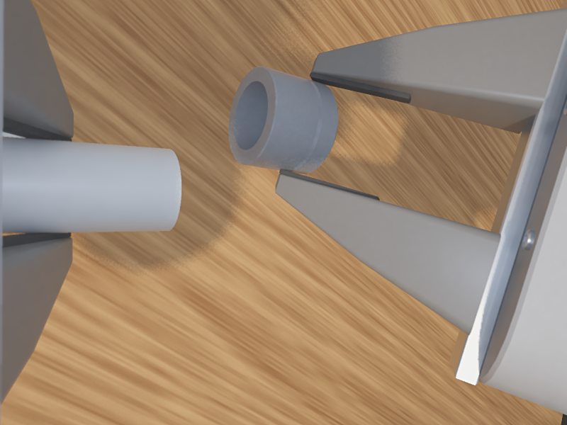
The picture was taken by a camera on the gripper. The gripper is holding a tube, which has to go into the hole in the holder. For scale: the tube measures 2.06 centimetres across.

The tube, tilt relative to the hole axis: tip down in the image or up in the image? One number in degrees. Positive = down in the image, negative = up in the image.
-5
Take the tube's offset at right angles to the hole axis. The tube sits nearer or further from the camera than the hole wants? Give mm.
Nearer, 19.4 mm.
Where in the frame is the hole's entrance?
[250, 115]
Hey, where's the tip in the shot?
[167, 190]
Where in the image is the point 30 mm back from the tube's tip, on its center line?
[33, 186]
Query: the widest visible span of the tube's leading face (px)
82 px
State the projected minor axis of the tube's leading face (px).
26 px
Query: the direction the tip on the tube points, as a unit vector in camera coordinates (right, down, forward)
[0.85, 0.00, 0.52]
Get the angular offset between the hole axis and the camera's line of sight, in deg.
63°
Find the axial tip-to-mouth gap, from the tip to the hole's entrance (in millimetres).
29.2 mm
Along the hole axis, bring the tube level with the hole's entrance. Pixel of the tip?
[267, 201]
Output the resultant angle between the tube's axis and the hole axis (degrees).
5°
